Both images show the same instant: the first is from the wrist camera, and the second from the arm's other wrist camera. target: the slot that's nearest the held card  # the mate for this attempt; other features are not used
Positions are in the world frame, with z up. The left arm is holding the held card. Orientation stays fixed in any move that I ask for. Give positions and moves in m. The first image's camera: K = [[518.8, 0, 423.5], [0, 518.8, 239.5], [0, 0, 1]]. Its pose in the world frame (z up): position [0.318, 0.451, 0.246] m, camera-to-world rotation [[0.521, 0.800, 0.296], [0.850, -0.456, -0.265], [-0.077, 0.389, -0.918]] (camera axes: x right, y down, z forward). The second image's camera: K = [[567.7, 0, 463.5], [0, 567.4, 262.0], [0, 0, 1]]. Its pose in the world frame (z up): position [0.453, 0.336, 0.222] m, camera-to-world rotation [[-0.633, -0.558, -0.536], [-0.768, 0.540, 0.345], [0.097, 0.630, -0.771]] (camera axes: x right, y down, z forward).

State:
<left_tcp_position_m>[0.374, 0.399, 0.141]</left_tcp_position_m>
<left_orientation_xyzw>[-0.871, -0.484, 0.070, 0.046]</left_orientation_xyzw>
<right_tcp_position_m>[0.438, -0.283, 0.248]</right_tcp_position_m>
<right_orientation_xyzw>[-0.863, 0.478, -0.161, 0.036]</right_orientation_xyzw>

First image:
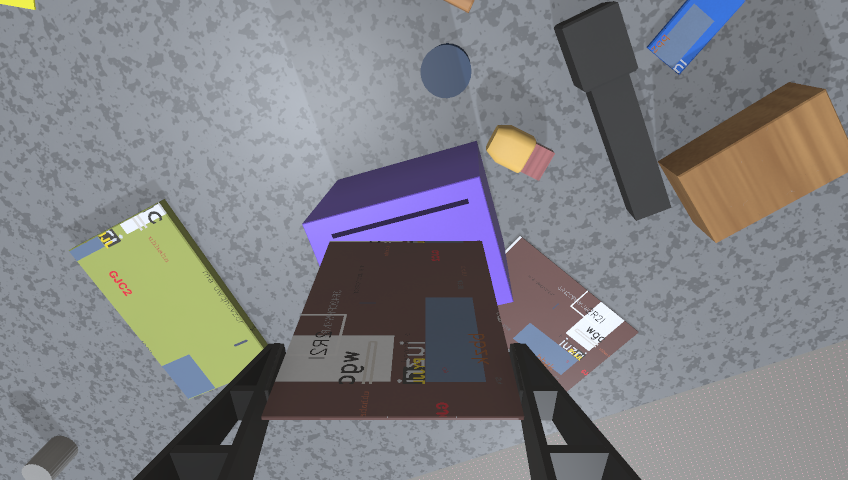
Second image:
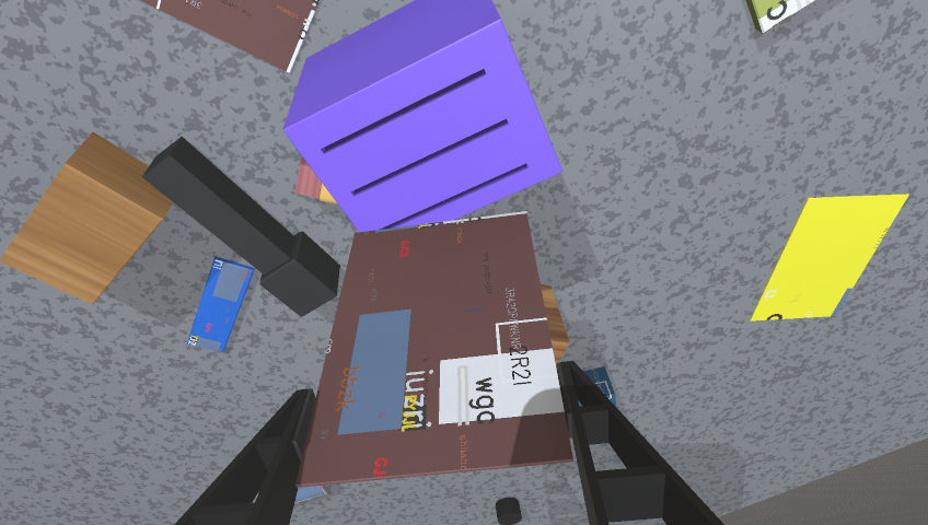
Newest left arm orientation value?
[-0.871, -0.484, 0.070, 0.046]
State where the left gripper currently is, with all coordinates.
[0.374, 0.399, 0.141]
